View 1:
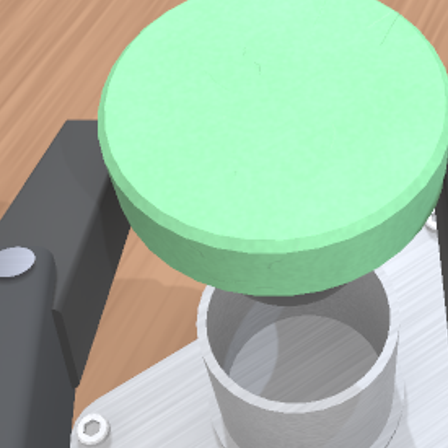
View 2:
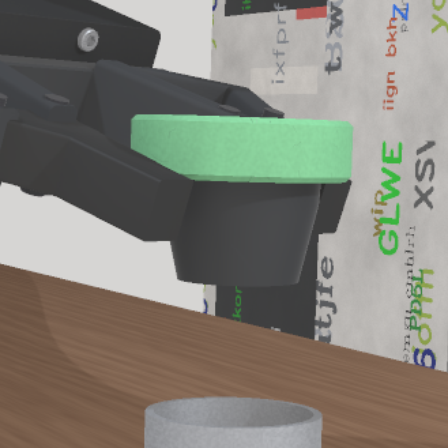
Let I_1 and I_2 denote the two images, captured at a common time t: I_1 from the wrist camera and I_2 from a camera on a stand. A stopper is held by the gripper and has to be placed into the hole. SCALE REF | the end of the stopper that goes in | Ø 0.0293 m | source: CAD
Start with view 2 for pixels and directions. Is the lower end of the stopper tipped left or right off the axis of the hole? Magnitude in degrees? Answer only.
0 deg
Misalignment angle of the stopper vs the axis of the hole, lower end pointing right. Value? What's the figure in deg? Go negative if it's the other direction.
0
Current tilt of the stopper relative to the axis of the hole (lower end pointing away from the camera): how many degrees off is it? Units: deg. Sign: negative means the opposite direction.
0
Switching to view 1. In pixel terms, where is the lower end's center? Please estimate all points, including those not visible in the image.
(290, 235)
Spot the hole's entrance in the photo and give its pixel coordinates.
(298, 315)
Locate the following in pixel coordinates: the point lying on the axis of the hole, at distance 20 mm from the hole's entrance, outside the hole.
(291, 252)
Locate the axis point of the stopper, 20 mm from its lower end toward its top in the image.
(281, 149)
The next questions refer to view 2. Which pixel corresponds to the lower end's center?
(237, 280)
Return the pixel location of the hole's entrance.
(233, 411)
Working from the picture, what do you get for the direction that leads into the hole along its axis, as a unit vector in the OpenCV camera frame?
[-0.04, 1.00, 0.07]
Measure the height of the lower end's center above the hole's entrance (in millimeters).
25
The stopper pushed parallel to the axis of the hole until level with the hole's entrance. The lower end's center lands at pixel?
(233, 411)
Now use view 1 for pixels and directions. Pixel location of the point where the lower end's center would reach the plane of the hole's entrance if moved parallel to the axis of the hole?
(299, 315)
